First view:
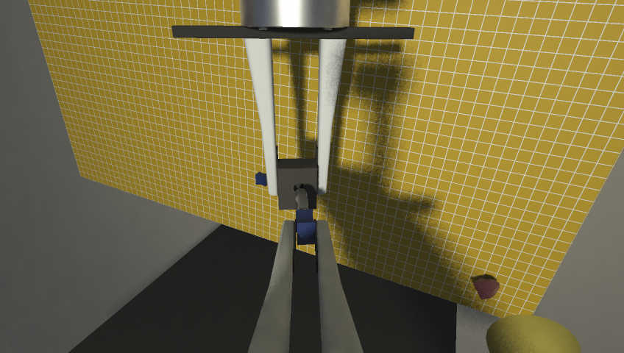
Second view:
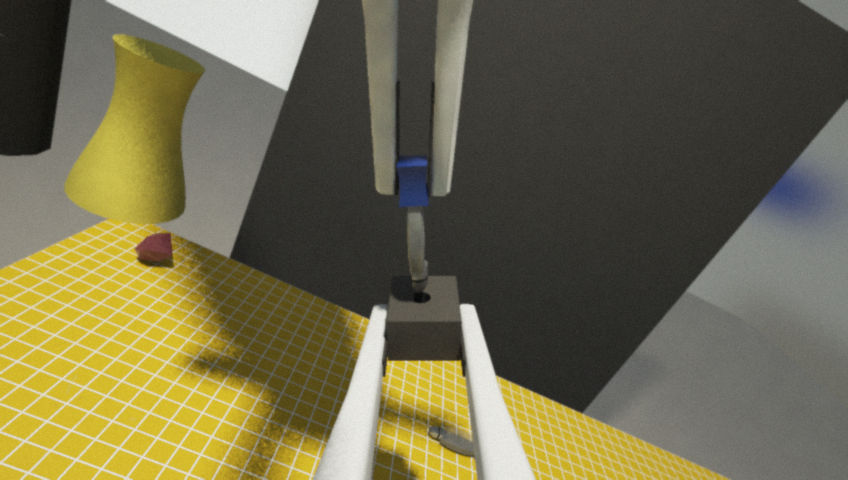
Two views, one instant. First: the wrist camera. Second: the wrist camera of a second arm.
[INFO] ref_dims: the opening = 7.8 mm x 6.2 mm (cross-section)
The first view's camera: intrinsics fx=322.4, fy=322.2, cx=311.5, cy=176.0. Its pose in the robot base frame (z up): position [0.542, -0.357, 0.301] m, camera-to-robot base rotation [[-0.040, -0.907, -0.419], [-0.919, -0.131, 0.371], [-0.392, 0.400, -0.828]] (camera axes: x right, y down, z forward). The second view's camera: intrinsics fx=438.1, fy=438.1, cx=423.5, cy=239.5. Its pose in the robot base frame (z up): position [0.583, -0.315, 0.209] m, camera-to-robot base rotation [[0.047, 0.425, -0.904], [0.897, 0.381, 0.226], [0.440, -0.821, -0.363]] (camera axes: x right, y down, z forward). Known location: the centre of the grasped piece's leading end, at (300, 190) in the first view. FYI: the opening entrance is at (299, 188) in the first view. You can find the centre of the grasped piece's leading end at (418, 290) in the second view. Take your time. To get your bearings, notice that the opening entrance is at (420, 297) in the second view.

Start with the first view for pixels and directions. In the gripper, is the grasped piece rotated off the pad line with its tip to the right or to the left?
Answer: Left
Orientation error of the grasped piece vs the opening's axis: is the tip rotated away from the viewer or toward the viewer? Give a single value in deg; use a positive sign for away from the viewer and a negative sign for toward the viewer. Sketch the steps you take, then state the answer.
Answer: If it were straight, the grasped piece would be seen about 27° from end-on
It's seen about 27° from end-on
Its tail end leans 27 - 27 = 0°
Answer: 0
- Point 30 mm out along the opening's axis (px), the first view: (300, 212)
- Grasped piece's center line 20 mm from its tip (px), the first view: (302, 206)
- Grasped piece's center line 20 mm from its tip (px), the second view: (416, 240)
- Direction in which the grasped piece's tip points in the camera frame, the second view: [0.04, 0.91, 0.42]
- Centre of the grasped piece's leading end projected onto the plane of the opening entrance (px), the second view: (418, 297)
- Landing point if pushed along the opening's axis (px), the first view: (300, 188)
